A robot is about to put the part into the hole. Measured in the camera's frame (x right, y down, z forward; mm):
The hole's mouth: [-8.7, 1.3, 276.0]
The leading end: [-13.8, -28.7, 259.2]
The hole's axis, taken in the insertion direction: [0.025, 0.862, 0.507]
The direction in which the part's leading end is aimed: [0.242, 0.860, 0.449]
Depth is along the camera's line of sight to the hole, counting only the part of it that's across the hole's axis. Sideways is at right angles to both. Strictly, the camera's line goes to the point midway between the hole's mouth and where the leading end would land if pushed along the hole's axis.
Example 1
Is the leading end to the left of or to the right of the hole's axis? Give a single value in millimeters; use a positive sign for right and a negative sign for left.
-4
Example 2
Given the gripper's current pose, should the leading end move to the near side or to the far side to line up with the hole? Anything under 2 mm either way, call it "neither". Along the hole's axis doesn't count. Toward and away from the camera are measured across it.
neither
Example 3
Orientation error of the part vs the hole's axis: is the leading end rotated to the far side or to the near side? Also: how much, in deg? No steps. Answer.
Near side, 4 degrees
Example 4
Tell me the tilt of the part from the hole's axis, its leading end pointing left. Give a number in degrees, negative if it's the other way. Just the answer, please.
-12
